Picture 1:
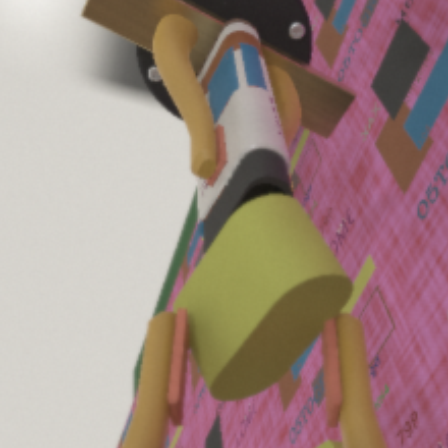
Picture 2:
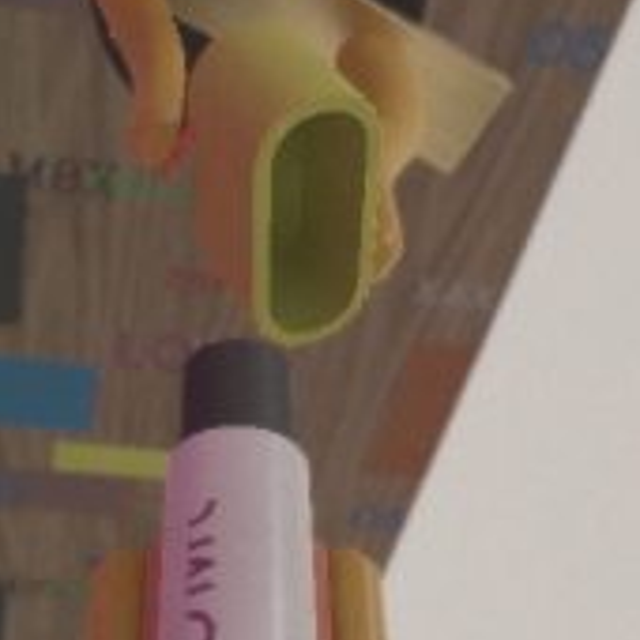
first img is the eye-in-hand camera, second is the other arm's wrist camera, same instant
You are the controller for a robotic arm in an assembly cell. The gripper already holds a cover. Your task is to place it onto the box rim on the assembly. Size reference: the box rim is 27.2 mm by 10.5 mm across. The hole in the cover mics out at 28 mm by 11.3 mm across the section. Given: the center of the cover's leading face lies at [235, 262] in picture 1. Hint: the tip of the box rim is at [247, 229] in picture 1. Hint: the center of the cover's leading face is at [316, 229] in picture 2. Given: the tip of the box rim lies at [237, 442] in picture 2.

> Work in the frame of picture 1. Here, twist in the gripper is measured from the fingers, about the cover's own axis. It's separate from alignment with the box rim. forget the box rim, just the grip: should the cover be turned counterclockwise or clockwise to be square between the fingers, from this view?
counterclockwise
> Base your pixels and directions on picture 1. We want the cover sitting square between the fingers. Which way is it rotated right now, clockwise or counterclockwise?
Right now it's rotated clockwise, by 33°.
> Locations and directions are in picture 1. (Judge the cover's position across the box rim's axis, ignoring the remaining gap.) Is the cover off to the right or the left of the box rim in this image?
The left
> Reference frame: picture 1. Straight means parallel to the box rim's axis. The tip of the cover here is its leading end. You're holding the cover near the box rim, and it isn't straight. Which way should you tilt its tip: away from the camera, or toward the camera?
away
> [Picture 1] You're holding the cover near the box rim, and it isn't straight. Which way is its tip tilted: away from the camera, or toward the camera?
toward
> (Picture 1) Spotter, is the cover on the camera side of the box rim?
Yes
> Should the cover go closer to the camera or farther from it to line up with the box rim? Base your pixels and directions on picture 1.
Farther
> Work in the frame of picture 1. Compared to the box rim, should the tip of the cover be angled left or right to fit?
Right.
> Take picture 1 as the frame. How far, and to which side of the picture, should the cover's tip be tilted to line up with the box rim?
18° to the right
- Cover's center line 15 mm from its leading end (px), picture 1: [272, 329]
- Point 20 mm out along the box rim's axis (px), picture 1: [255, 289]
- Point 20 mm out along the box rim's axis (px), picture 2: [237, 312]
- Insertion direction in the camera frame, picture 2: [0.00, 0.74, -0.67]
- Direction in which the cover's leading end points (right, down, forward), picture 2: [0.40, 0.65, -0.64]
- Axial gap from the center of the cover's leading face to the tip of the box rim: 0.0253 m
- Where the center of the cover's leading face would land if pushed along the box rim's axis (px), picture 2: [328, 389]
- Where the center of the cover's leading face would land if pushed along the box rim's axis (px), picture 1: [227, 187]
